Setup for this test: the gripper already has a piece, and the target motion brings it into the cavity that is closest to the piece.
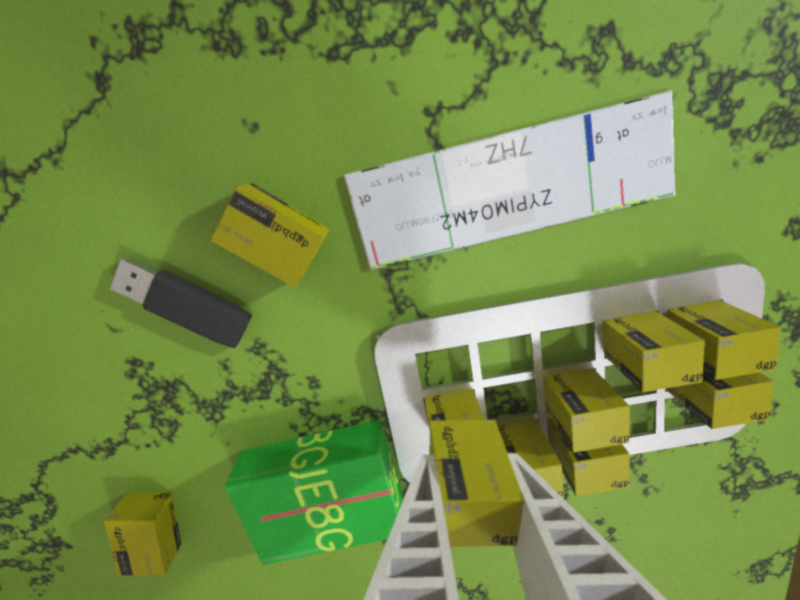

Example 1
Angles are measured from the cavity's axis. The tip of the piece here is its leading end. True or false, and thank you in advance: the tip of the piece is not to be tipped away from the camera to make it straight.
False

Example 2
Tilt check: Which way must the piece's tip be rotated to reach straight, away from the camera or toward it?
The tip must be rotated 3° away from the camera.

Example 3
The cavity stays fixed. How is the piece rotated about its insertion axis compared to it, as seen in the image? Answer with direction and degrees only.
clockwise 11 degrees

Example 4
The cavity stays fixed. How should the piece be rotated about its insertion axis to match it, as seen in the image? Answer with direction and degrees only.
counterclockwise 11 degrees

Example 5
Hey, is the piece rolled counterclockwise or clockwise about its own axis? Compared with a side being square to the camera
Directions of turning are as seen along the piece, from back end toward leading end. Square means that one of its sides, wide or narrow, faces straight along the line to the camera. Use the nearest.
clockwise

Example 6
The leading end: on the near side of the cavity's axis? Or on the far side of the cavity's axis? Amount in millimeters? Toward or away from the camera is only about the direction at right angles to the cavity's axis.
far side, 5 mm

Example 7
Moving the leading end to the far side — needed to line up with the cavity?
no
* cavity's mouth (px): [444, 367]
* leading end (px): [461, 440]
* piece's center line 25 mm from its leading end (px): [477, 509]
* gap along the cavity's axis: 36 mm
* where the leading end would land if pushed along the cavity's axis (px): [445, 380]
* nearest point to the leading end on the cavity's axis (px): [459, 425]
